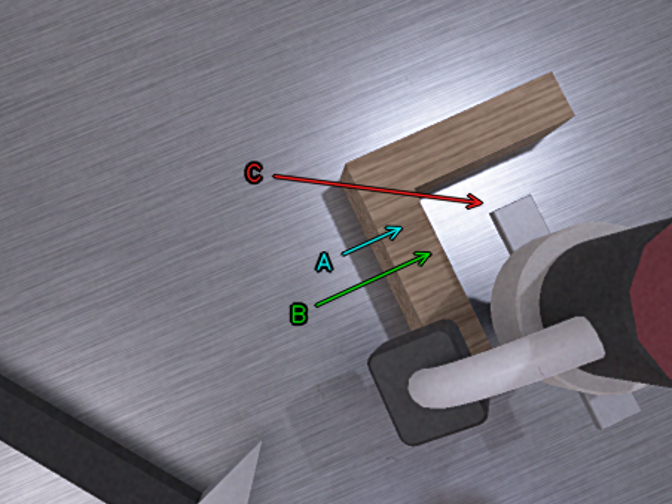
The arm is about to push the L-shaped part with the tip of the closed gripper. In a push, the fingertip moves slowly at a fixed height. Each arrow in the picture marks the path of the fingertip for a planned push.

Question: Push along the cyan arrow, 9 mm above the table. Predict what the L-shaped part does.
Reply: It slides along with almost no turn.
